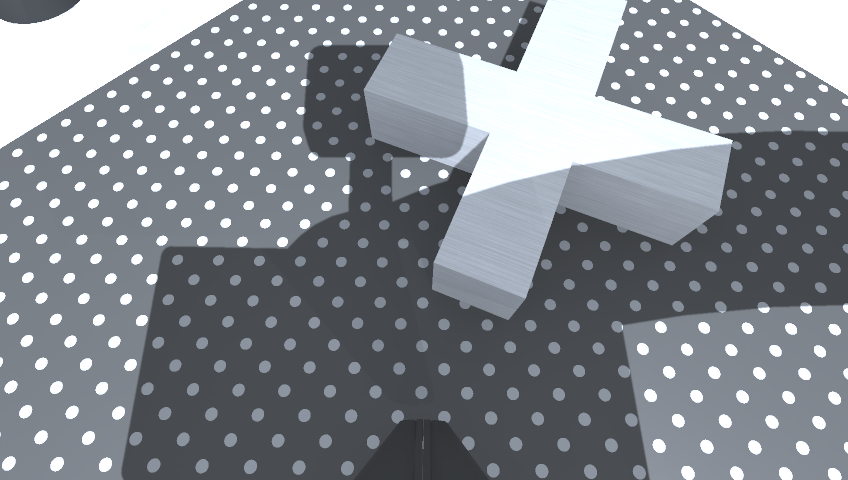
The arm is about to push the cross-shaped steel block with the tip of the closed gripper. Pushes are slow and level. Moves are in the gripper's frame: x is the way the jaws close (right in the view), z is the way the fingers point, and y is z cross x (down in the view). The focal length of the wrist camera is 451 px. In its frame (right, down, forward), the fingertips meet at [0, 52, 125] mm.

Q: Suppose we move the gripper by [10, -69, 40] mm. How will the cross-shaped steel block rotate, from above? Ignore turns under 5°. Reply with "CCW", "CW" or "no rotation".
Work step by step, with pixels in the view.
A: The push goes from [423, 425] to [457, 176].
In the view, it goes mostly up.
The center of mass is at [533, 138]. Projected to the push's height, it's at [528, 152].
The push's line passes left of the center of mass.
Pushing up, left of the center of mass, turns it clockwise.
Answer: CW

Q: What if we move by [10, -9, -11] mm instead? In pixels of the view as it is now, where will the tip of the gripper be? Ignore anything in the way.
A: [463, 418]
